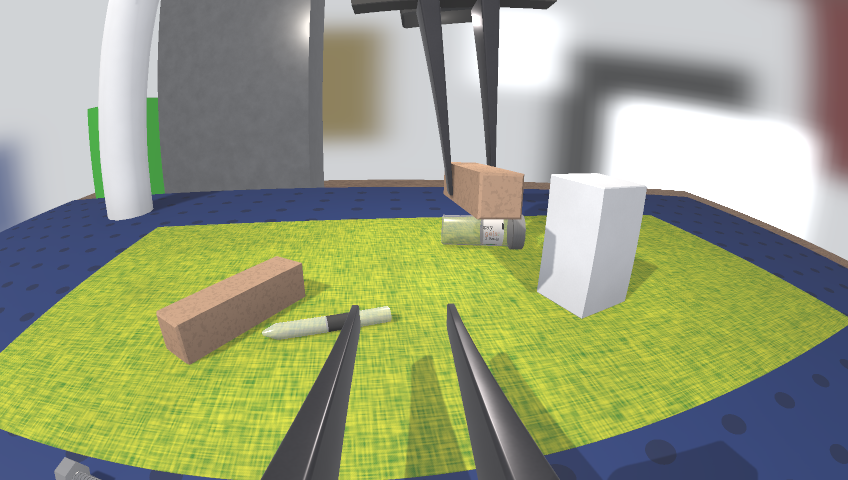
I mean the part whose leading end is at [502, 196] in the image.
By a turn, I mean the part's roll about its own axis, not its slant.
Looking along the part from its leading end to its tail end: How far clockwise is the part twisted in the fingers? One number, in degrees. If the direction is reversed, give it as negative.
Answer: 6
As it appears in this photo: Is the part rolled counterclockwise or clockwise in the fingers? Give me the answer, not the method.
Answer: Clockwise
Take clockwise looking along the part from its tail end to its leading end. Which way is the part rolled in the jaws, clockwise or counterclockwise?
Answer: Counterclockwise
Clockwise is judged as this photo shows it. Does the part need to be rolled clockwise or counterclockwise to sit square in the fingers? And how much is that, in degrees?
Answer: Counterclockwise, 6°
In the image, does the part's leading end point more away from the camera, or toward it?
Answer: Toward
